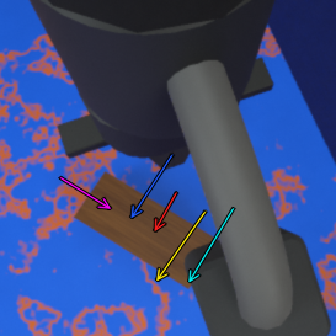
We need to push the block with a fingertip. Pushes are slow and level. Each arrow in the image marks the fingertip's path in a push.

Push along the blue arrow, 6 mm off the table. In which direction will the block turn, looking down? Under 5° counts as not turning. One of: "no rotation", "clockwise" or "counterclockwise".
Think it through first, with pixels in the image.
The push goes from (172, 155) to (132, 216).
In the image, it goes mostly down.
The center of mass is at (147, 230).
The push's line passes left of the center of mass.
Pushing down, left of the center of mass, turns it counterclockwise.
Answer: counterclockwise
